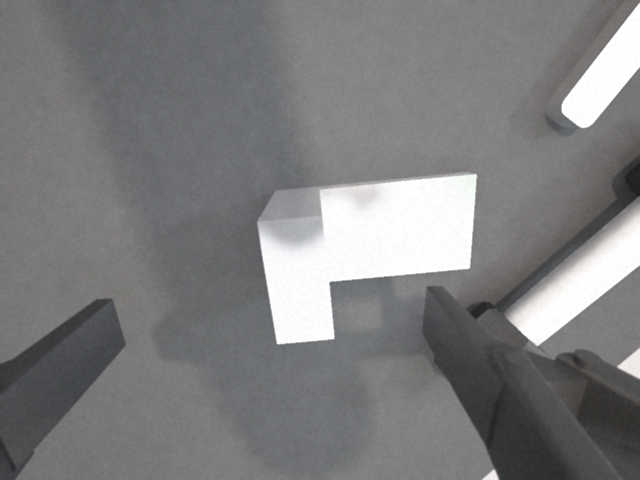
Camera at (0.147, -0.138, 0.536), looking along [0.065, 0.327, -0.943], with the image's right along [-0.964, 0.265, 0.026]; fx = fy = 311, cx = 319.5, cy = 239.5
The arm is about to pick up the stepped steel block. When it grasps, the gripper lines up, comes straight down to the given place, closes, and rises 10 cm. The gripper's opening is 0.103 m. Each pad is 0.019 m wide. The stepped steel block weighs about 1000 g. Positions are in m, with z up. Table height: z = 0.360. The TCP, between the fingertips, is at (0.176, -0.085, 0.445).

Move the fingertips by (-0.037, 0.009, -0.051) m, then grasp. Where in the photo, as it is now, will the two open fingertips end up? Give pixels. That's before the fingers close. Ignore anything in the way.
(256, 258) and (464, 251)

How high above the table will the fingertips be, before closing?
0.035 m

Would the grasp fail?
No
